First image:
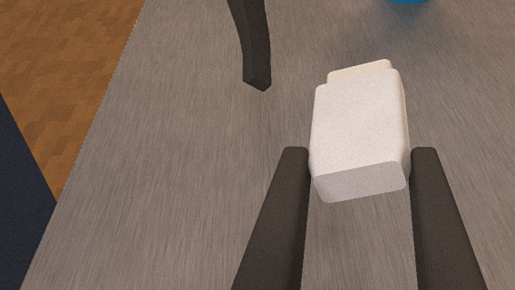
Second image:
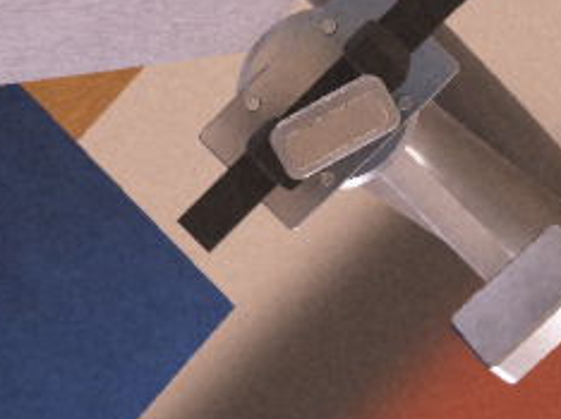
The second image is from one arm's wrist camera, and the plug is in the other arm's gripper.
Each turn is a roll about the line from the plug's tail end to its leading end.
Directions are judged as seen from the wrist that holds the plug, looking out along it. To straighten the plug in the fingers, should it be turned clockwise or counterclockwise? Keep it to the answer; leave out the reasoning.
Clockwise
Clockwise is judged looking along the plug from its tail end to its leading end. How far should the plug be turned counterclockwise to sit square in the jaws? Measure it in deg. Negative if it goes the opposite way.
-16
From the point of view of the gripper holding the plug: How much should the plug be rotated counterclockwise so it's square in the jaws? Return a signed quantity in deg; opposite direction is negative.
-16
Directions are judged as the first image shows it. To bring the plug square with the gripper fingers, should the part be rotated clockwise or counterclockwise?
Clockwise
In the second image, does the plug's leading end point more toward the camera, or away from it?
Toward
